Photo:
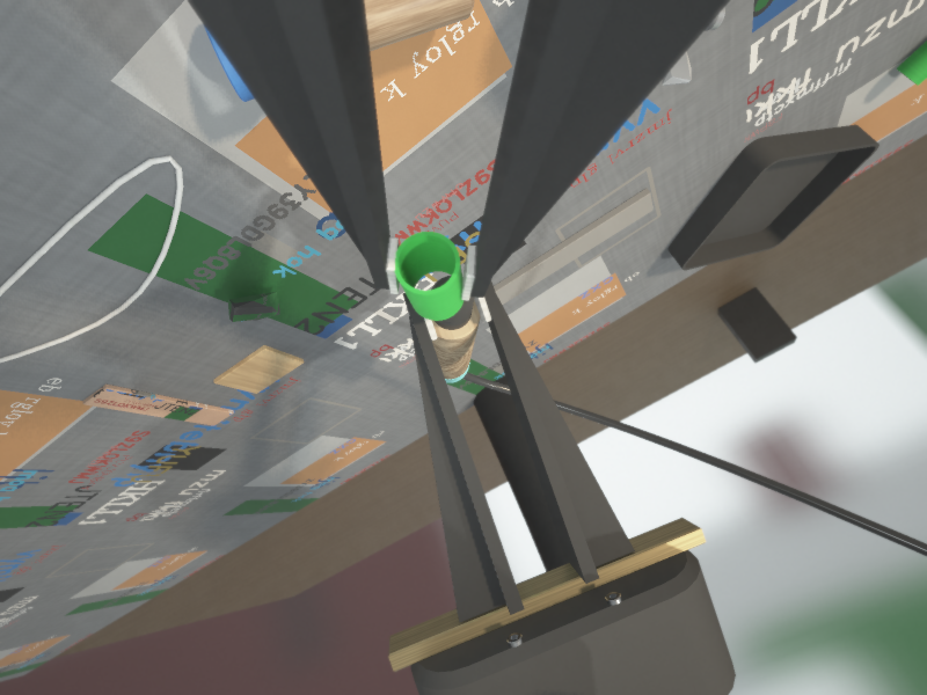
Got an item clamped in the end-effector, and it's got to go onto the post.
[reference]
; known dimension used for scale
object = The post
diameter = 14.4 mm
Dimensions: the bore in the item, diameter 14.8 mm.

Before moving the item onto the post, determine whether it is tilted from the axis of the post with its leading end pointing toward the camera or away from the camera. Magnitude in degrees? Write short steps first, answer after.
Leading end at [437, 294]
20 mm back along its center line: [430, 272]
If it were straight, that would be at [436, 269]
The difference has a component of 3.0 px toward the camera
At about 3.46 px/mm, that's 3.0 / 3.46 = 0.9 mm
Its tail end leans asin(0.9 / 20) = 3° that way, so its leading end points away from the camera
Answer: away, 3 degrees

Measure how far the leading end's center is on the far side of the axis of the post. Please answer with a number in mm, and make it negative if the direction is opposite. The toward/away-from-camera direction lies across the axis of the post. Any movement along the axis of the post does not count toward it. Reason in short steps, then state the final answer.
Leading end at [437, 294], post at [452, 292]
Gap along the axis ≈ 1.4 mm
Pushed straight on, it lands at [437, 295]
Its miss has a component of 3.6 px toward the camera
Scale that way ≈ 3.02 px/mm
Offset = 3.6 / 3.02 = 1.2 mm
Answer: -1.2

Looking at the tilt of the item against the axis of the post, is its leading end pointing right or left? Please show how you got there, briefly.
Leading end at [437, 294]
20 mm back along its center line: [430, 272]
If it were straight, that would be at [436, 269]
The difference has a component of 6.2 px left
At about 3.69 px/mm, that's 6.2 / 3.69 = 1.7 mm
Its tail end leans asin(1.7 / 20) = 5° that way, so its leading end points right
Answer: right

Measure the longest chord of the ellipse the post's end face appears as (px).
36 px

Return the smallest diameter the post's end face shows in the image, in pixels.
34 px

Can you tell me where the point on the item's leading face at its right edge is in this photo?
[464, 293]

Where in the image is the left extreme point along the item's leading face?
[410, 294]

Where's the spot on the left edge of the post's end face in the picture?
[434, 292]

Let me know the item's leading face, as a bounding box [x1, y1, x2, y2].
[410, 268, 464, 320]

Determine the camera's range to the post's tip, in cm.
15.7 cm

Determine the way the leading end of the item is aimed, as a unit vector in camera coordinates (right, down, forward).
[0.05, 0.19, 0.98]
